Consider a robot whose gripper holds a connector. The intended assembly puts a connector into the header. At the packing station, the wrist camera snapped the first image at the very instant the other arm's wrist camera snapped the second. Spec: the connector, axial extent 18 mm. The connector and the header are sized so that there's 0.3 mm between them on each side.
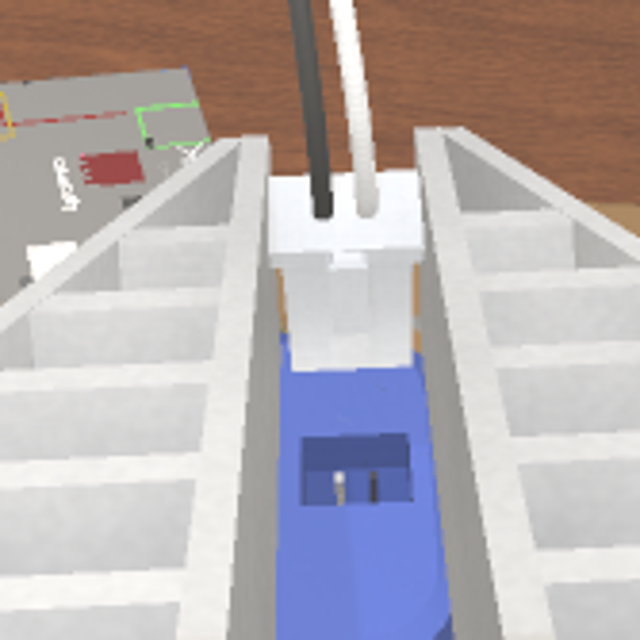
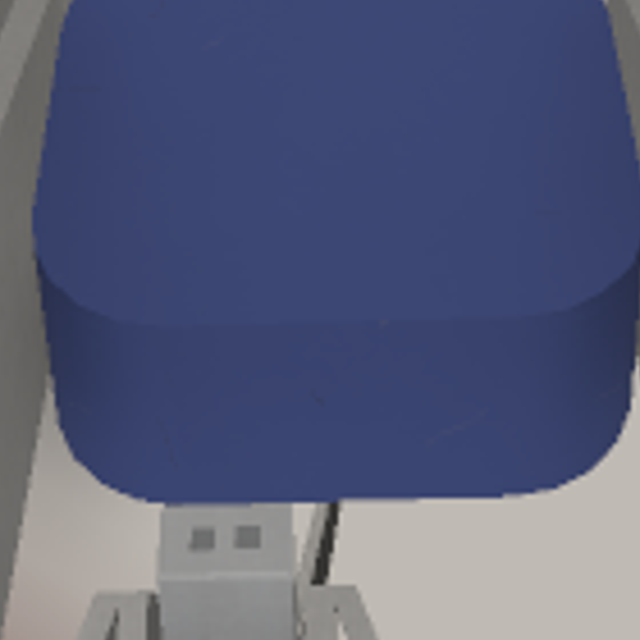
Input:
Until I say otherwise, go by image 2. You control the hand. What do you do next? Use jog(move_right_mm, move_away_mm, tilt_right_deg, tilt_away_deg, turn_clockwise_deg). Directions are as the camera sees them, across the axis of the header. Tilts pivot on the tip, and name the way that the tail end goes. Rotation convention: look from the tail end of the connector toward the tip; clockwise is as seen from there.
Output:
jog(0.1, 0.0, 0, 0, 0)
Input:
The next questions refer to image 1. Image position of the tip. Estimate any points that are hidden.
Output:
[350, 337]
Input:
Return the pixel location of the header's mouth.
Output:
[355, 469]
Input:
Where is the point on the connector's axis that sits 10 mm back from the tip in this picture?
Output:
[347, 270]
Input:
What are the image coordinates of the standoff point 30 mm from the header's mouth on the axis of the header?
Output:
[347, 298]
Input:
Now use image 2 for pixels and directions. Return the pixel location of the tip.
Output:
[225, 538]
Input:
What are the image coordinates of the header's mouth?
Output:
[208, 292]
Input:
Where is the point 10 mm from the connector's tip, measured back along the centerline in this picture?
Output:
[231, 627]
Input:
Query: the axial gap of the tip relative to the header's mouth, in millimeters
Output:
24.1
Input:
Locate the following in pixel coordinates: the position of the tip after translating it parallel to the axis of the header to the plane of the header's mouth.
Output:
[207, 293]
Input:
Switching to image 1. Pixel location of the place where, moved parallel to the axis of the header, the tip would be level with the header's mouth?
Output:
[356, 469]
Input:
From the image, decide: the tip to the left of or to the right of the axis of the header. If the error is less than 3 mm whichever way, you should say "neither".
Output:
neither
